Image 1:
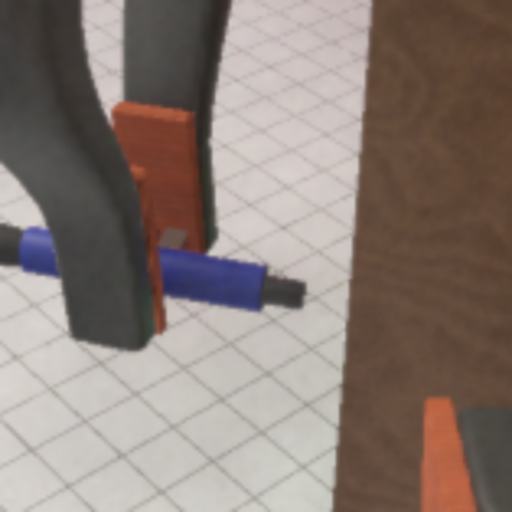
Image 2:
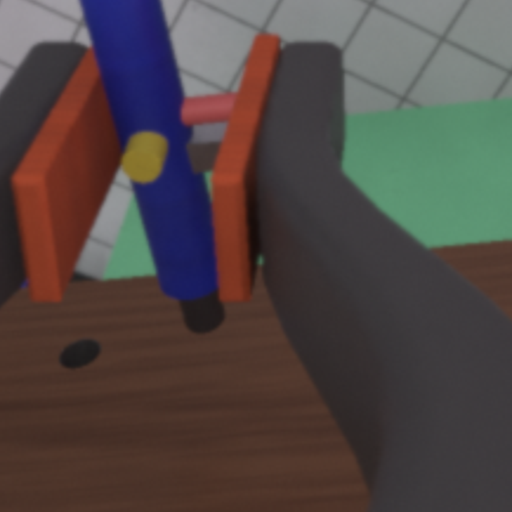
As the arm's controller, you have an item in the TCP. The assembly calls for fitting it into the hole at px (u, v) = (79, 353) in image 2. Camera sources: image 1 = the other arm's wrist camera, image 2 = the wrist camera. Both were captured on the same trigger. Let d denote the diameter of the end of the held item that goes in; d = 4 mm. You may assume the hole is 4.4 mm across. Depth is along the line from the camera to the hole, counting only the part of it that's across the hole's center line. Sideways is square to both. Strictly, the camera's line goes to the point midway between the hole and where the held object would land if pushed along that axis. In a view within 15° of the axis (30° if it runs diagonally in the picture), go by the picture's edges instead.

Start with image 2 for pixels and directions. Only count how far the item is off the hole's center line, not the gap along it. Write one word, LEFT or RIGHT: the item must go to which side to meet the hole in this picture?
LEFT
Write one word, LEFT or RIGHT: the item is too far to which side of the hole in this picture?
RIGHT
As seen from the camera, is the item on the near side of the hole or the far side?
near
